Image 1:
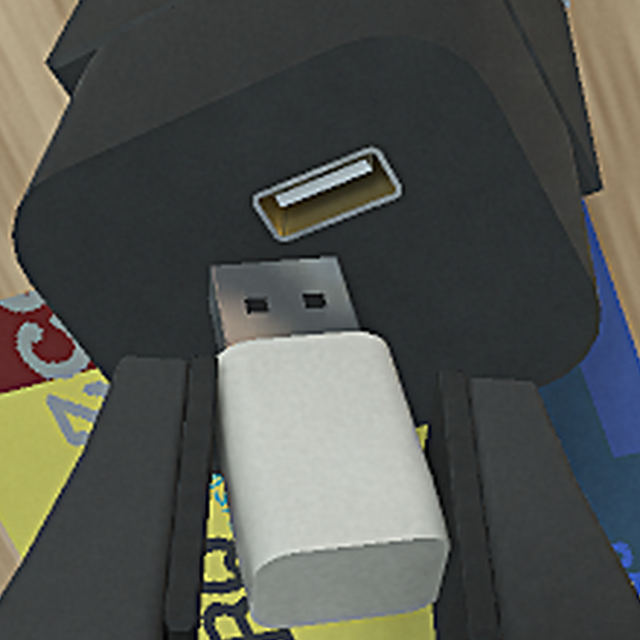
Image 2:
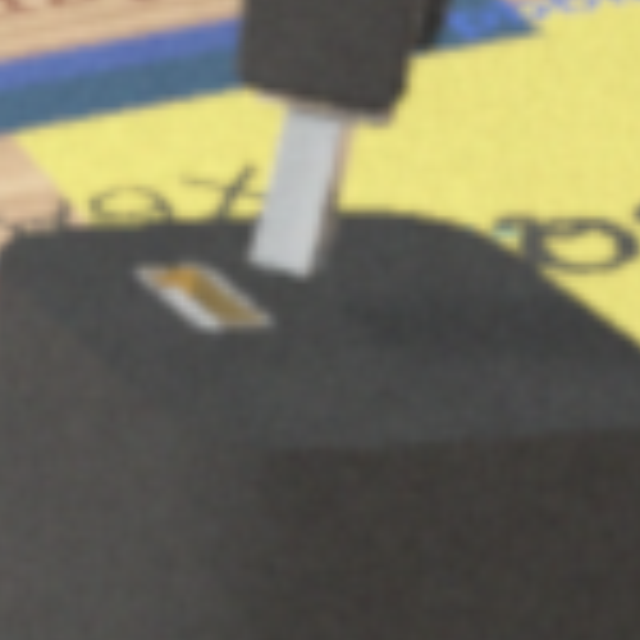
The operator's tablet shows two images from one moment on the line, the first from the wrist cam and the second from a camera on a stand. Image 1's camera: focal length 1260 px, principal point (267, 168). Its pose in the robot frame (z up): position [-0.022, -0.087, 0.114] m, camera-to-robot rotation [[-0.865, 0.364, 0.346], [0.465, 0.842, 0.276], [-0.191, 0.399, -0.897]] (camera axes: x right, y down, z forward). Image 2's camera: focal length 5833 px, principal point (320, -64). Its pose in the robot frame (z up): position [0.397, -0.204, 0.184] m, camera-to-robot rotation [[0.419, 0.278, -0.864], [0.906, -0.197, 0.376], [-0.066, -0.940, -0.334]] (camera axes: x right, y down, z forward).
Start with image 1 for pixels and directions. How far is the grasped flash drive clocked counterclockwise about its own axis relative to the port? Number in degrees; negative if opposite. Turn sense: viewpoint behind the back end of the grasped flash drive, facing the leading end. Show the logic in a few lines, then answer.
Across its leading end, its midline runs from (209, 282) to (335, 272)
Matched to the port, that would run from (218, 306) to (328, 247)
So it's rolled about 33° clockwise
So: -33
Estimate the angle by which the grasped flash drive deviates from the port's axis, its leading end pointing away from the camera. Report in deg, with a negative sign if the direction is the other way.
-5
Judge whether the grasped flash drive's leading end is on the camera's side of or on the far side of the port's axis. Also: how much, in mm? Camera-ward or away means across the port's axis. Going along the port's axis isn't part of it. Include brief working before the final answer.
Image 1: leading end at (272, 277), port at (326, 195)
Image 2: leading end at (287, 268), port at (203, 297)
Let g be the gap along the axis, d the offset away from image 1's camera, and s the offset to the right in image 1
s ≈ -3.8 mm
In image 1 it looks 8.2 mm out along the axis: 0.56 g + 0.83 d + 0.02 s = 8.2
In image 2 it looks 2.7 mm out along the axis: 0.95 g - 0.06 d + 0.32 s = 2.7
Solving: g = 4.6 mm, d = 6.9 mm
So: 6.9 mm to the far side
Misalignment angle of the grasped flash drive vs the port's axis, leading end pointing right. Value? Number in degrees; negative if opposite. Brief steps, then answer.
Leading end at (272, 277)
30 mm back along its center line: (343, 552)
If it were straight, that would be at (230, 526)
The difference has a component of 116.8 px right
At about 13.47 px/mm, that's 116.8 / 13.47 = 8.7 mm
Its back end leans asin(8.7 / 30) = 17° that way, so its leading end points left
So: -17
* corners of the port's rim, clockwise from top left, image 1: (255, 199), (374, 150), (398, 191), (281, 238)
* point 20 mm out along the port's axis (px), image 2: (225, 47)
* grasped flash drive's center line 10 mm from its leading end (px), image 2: (316, 139)
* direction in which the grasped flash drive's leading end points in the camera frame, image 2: [-0.22, 0.98, -0.01]
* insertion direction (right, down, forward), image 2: [-0.09, 0.96, 0.26]
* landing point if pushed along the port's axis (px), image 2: (281, 326)
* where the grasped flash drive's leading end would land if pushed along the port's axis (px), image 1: (277, 248)
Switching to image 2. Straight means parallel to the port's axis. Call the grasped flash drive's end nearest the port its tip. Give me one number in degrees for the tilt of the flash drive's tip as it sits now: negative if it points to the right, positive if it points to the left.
+8°
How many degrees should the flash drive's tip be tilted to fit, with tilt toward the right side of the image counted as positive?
8°
